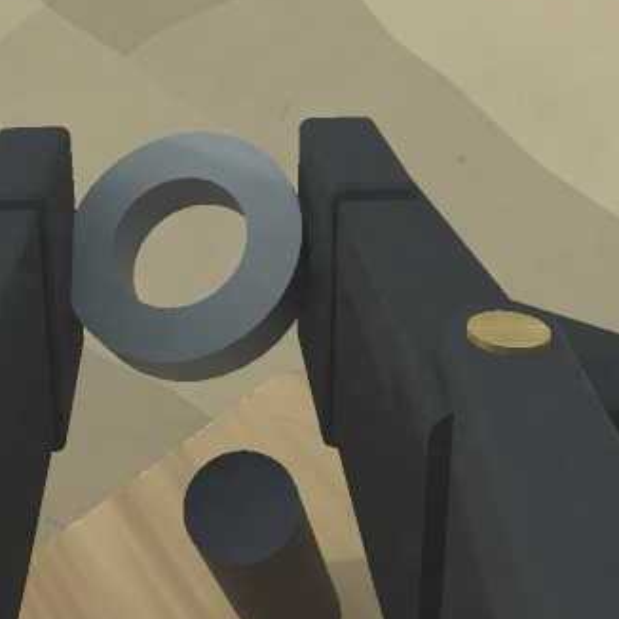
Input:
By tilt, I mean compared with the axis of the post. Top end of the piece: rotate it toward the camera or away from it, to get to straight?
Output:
Away
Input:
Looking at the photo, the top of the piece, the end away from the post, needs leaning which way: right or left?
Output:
right
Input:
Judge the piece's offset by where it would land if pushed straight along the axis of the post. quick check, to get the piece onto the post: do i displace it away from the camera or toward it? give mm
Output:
toward the camera, 21.5 mm
